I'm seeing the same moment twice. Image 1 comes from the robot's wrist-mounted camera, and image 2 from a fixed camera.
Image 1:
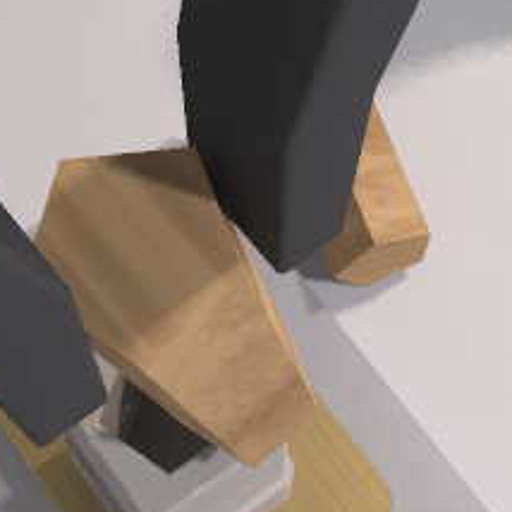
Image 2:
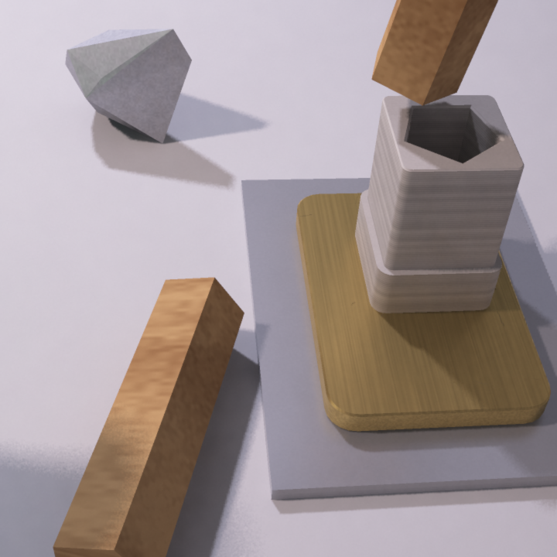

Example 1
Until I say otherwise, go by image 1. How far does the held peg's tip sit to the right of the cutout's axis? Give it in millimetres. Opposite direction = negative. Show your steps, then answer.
Tip at [249, 396], cutout at [169, 400]
Gap along the axis ≈ 9.6 mm
Pushed straight in, it lands at [249, 412]
Its miss has a component of 78.5 px to the right
Scale that way ≈ 5.6 px/mm
Offset = 78.5 / 5.6 = 14.0 mm
=> 14.0
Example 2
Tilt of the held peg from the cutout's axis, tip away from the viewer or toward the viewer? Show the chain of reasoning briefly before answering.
Tip at [249, 396]
50 mm back along its center line: [192, 324]
If it were straight, that would be at [252, 279]
The difference has a component of 37.4 px toward the viewer
At about 7.0 px/mm, that's 37.4 / 7.0 = 5.3 mm
Its top leans asin(5.3 / 50) = 6° that way, so its tip points away from the viewer
=> away
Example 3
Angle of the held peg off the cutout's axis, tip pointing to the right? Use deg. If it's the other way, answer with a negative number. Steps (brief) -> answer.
Tip at [249, 396]
50 mm back along its center line: [192, 324]
If it were straight, that would be at [252, 279]
The difference has a component of 63.3 px to the left
At about 7.55 px/mm, that's 63.3 / 7.55 = 8.4 mm
Its top leans asin(8.4 / 50) = 10° that way, so its tip points to the right
=> 10
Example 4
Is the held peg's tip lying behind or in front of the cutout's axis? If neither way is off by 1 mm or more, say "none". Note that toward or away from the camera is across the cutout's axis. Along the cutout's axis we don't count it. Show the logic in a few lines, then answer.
Image 1: tip at [249, 396], cutout at [169, 400]
Image 2: tip at [411, 77], cutout at [451, 130]
Let g be the gap along the axis, d the offset away from image 1's camera, and s the offset to the right in image 1
s ≈ 14.0 mm
In image 1 it looks -1.6 mm out along the axis: 0.31 g + 0.95 d - 0.1 s = -1.6
In image 2 it looks 11.4 mm out along the axis: 0.82 g - 0.56 d + 0.11 s = 11.4
Solving: g = 9.7 mm, d = -3.4 mm
=> in front
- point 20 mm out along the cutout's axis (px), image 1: [163, 362]
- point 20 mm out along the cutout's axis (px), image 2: [465, 64]
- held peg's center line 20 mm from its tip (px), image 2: [439, 9]
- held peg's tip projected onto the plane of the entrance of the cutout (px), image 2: [405, 108]
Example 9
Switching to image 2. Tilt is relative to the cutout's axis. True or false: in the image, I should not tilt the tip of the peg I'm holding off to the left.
True
